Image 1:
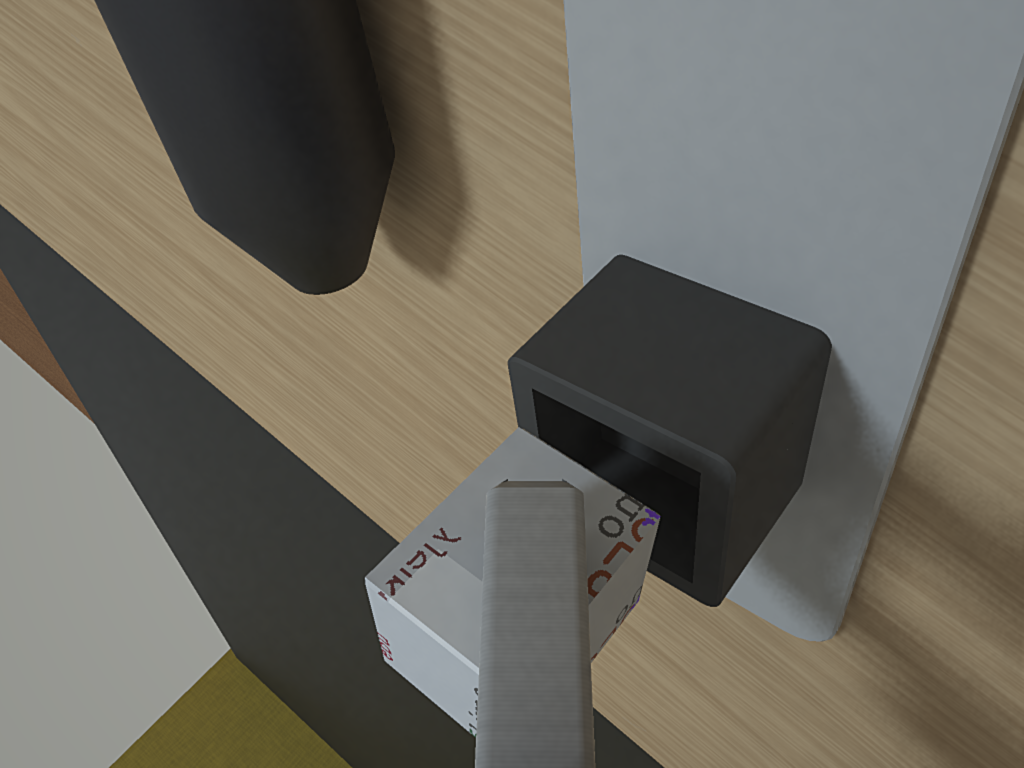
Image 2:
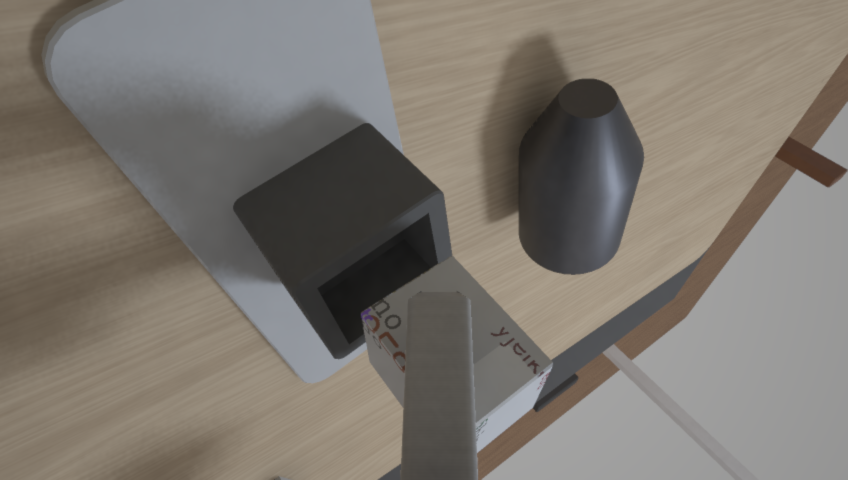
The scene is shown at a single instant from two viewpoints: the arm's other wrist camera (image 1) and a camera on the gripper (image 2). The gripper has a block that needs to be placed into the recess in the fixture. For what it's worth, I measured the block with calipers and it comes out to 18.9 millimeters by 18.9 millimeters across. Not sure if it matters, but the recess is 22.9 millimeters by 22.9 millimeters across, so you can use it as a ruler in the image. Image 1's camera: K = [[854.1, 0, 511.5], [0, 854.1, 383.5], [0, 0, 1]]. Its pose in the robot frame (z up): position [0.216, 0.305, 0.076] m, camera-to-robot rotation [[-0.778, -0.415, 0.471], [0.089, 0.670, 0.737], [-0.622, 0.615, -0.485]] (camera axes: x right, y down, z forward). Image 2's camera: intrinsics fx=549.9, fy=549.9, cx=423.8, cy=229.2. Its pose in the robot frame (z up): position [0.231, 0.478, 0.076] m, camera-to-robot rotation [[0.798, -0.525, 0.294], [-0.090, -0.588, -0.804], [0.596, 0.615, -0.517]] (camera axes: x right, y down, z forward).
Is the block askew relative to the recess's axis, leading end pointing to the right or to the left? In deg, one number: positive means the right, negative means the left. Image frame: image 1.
1
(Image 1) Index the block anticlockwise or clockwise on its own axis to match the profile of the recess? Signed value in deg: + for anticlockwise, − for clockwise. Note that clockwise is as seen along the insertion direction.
7
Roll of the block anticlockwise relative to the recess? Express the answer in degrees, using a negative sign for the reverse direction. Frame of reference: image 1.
-7
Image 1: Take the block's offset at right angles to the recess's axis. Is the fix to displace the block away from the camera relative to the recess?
Yes
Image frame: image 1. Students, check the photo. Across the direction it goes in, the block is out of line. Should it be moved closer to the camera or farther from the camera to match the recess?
Farther
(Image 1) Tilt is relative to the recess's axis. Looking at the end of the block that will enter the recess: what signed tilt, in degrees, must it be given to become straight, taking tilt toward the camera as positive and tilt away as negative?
2°
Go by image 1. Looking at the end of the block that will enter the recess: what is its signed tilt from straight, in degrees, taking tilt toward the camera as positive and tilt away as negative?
-2°
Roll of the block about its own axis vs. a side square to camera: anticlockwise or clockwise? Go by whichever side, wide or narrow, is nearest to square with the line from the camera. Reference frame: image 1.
Anticlockwise
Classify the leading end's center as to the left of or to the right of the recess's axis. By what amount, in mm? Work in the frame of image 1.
0.8 mm left
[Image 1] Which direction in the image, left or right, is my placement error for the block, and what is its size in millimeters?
Left, 0.8 mm
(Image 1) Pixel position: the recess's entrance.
[614, 488]
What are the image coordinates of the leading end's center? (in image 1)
[582, 514]
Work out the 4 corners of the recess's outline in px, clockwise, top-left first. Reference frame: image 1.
[531, 387], [700, 473], [692, 583], [547, 499]
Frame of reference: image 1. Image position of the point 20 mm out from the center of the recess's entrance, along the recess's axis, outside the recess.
[512, 609]
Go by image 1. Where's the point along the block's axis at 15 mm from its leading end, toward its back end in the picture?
[501, 606]
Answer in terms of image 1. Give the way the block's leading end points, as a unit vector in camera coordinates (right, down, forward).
[0.63, -0.58, 0.52]
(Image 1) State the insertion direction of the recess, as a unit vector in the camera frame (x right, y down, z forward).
[0.62, -0.62, 0.48]
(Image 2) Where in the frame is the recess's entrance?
[386, 282]
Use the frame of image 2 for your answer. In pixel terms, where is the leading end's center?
[408, 309]
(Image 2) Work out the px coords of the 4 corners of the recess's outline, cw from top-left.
[317, 288], [428, 212], [440, 278], [349, 344]
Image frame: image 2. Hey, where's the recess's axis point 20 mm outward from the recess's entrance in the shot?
[454, 363]
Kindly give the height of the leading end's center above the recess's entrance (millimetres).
6.2
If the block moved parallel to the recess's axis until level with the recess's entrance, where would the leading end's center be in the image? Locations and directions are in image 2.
[388, 286]
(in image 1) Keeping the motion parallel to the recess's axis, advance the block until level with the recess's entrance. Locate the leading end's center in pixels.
[612, 479]
